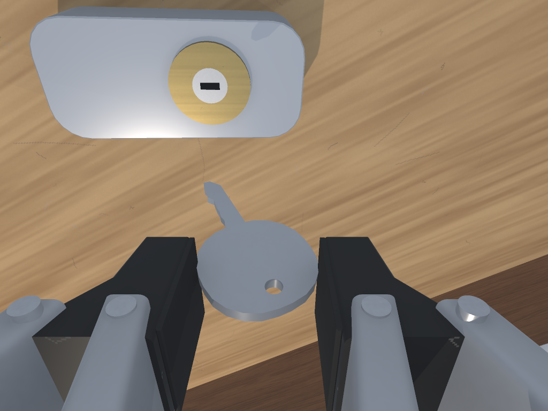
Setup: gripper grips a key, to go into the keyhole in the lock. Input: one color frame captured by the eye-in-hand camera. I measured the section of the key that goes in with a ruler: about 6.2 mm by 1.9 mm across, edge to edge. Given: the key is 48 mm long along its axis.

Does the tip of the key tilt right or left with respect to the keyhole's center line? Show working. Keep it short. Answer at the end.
Tip at (206, 184)
30 mm back along its center line: (249, 252)
If it were straight, that would be at (198, 254)
The difference has a component of 51.4 px right
At about 4.31 px/mm, that's 51.4 / 4.31 = 11.9 mm
Its back end leans asin(11.9 / 30) = 23° that way, so its tip points left
So: Left
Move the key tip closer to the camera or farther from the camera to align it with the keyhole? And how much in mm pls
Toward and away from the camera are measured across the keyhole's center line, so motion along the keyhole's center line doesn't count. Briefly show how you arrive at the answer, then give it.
Tip at (206, 184), keyhole at (210, 86)
Gap along the axis ≈ 37.6 mm
Pushed straight in, it lands at (213, 132)
Its miss has a component of 44.4 px farther from the camera
Scale that way ≈ 2.65 px/mm
Offset = 44.4 / 2.65 = 16.8 mm
So: Closer, 16.8 mm
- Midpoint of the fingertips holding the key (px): (258, 276)
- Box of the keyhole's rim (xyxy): [199, 82, 219, 89]
